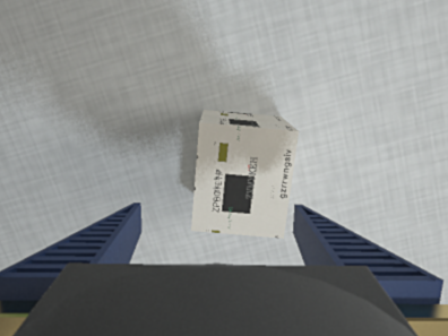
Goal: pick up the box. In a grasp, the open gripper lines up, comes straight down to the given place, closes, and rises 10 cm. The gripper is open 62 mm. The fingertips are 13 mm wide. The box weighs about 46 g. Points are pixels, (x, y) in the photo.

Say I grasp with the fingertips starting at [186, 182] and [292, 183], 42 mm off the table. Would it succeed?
Yes
